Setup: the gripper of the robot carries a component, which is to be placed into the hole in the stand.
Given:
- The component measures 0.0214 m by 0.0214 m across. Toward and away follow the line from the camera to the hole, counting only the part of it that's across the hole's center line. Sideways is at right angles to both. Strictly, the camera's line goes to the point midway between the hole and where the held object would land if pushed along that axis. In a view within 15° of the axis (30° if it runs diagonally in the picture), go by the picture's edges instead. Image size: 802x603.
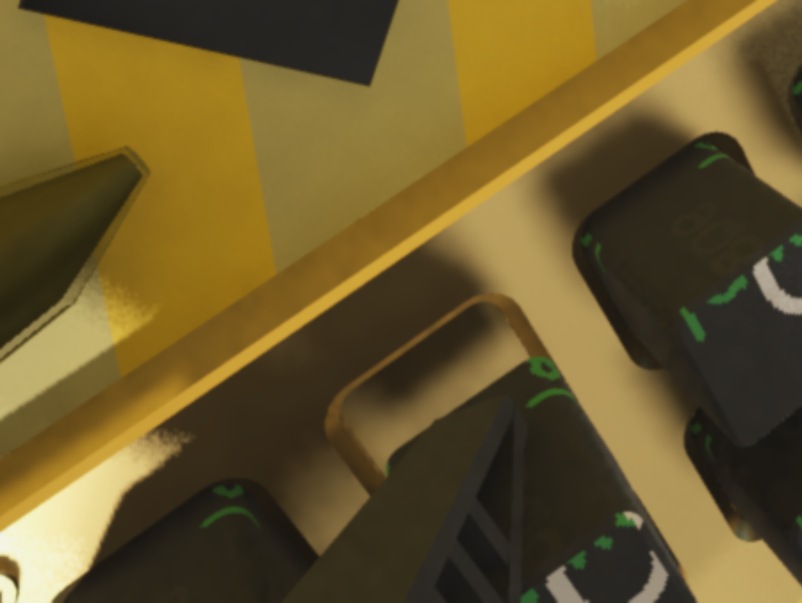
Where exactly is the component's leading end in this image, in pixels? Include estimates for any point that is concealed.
[504, 464]
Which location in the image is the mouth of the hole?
[459, 419]
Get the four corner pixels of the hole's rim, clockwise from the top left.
[332, 414], [494, 298], [574, 424], [424, 540]
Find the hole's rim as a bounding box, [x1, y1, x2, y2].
[332, 298, 574, 540]
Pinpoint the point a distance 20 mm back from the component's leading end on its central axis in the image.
[555, 581]
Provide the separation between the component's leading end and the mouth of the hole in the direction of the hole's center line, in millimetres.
12 mm
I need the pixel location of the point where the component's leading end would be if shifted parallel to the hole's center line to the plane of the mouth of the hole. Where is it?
[473, 412]
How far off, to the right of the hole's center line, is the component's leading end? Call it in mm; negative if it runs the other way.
+2
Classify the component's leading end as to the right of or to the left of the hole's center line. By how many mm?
right, 2 mm
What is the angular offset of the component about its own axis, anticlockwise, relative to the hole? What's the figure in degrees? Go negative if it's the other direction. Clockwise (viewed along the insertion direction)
+1
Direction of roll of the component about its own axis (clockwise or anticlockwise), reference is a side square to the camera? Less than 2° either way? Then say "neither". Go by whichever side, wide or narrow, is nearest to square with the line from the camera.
anticlockwise
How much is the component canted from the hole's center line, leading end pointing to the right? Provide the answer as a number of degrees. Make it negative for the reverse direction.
+4
